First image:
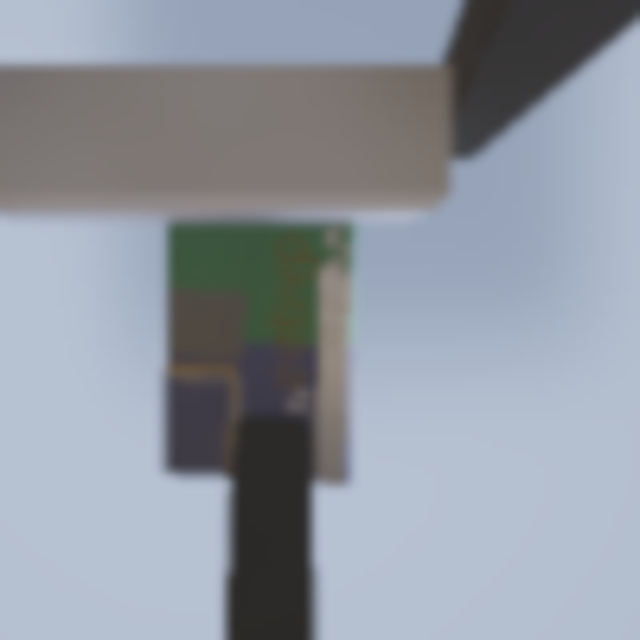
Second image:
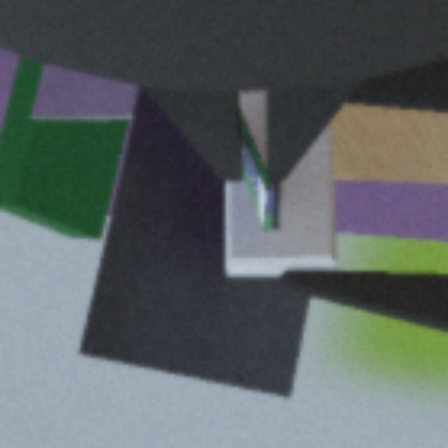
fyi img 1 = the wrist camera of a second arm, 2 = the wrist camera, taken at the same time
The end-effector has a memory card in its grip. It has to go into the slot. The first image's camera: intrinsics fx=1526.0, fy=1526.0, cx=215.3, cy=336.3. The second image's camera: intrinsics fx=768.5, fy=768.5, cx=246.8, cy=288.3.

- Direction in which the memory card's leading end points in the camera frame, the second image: [0.02, 0.20, 0.98]
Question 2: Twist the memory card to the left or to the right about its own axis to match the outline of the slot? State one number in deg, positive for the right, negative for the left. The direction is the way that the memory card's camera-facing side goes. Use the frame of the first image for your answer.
+20
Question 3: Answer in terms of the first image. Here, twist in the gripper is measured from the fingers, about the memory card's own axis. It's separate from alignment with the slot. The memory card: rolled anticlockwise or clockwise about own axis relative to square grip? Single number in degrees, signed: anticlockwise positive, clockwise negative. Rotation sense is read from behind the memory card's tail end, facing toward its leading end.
+20
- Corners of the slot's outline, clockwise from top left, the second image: x=266, y=138, x=277, y=138, x=279, y=228, x=268, y=228
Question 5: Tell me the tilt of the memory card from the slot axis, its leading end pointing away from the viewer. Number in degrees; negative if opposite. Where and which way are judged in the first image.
0
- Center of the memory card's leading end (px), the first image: x=260, y=222
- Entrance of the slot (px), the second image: x=273, y=183
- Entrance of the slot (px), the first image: x=247, y=217
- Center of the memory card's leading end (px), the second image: x=251, y=189
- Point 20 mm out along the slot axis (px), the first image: x=247, y=383
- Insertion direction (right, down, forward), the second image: [0.02, 0.18, 0.98]
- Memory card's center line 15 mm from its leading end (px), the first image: x=258, y=343
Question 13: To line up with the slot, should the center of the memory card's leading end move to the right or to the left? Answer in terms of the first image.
Left
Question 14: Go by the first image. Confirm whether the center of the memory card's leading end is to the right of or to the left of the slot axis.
Right
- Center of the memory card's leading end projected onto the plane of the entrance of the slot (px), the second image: x=252, y=189
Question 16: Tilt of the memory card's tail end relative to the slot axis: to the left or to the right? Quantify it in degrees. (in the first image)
1 degree left
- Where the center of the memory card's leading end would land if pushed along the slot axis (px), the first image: x=260, y=219
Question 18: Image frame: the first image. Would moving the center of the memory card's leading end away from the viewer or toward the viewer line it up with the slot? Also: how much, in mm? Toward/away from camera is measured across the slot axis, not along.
5.7 mm toward
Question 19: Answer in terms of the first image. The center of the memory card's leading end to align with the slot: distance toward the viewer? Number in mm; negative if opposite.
+5.7
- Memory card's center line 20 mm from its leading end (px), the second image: x=251, y=162
